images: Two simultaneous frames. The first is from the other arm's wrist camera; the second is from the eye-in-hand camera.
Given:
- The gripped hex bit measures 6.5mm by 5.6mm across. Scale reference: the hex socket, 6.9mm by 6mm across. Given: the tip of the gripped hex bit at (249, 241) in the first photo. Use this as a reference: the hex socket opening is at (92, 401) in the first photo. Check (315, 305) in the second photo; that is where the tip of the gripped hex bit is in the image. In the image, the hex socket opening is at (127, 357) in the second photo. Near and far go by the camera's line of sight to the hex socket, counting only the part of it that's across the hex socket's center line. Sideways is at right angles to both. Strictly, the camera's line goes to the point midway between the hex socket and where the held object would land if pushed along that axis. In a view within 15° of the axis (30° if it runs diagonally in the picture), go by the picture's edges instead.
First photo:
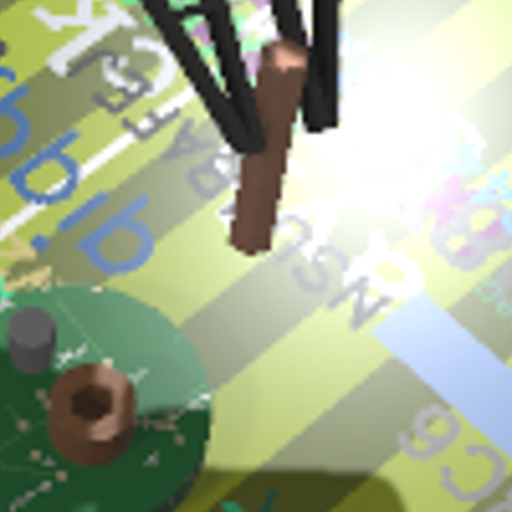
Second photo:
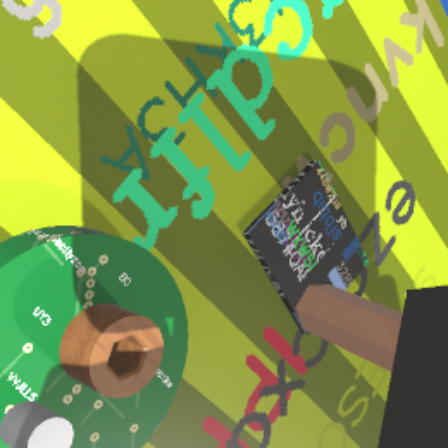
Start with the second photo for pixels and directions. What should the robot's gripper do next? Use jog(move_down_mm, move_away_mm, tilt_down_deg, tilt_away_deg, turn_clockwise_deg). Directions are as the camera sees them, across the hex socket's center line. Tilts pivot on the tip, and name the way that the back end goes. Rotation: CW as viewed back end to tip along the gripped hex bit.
jog(16.2, 11.3, -4, 11, -15)

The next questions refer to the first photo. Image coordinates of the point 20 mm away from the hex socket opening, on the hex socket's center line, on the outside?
(96, 335)

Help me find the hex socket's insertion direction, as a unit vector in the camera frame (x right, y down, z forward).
[0.00, 0.42, 0.91]

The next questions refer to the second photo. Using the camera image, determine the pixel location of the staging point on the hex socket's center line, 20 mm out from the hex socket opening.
(205, 393)

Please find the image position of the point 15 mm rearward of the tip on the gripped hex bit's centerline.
(388, 338)

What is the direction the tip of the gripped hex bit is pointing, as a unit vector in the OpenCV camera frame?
[-0.64, -0.14, 0.75]

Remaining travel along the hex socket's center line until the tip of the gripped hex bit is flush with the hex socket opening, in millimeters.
43.6 mm

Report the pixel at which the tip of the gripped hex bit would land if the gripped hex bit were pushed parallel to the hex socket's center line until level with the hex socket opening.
(118, 240)

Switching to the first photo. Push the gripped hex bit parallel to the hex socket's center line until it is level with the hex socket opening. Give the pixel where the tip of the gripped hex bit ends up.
(219, 398)
